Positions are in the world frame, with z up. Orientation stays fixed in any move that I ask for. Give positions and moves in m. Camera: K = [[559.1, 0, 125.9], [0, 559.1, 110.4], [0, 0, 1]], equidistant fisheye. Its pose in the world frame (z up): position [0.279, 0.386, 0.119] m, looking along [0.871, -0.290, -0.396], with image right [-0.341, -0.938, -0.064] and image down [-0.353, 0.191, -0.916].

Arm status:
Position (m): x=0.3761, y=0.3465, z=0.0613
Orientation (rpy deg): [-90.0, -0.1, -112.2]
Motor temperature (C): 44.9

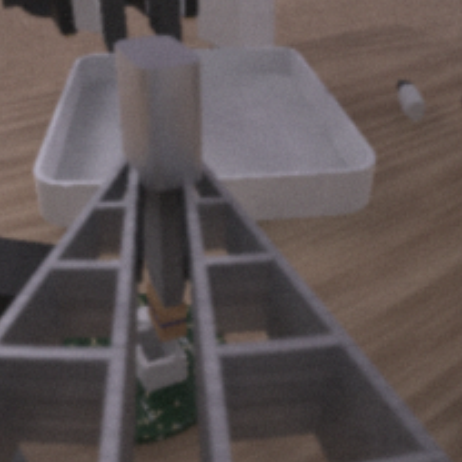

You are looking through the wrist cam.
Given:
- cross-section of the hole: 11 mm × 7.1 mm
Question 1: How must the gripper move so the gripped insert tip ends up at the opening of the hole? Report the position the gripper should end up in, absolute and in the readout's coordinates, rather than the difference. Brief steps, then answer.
Now at x=0.3761, y=0.3465, z=0.0613
Move by x=-0.0002, y=0.0036, z=-0.0041
x: 0.3761 - 0.0002 = 0.3759
y: 0.3465 + 0.0036 = 0.3501
z: 0.0613 - 0.0041 = 0.0572
Answer: x=0.3759, y=0.3501, z=0.0572
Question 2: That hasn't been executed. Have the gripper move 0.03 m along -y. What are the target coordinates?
x=0.3761, y=0.3165, z=0.0613
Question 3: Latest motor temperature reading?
44.9 C
